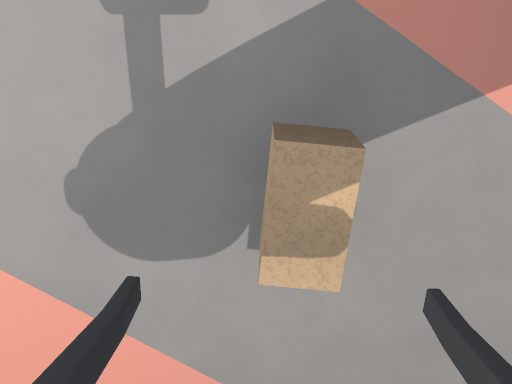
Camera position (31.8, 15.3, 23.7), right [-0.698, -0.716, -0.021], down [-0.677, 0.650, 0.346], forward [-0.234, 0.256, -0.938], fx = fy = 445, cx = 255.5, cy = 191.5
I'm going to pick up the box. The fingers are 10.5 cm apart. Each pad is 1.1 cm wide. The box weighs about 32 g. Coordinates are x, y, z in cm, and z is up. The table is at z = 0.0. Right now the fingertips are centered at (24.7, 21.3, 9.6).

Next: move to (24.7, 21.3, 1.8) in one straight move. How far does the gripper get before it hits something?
All the way

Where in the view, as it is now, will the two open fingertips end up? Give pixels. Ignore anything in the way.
(179, 208) and (375, 216)

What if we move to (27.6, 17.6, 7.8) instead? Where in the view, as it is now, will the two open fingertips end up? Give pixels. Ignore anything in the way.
(157, 154) and (440, 165)

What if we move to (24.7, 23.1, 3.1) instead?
(150, 241) and (353, 249)

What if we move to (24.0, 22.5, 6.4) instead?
(153, 275) and (388, 285)

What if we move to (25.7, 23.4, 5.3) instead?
(119, 251) and (343, 260)
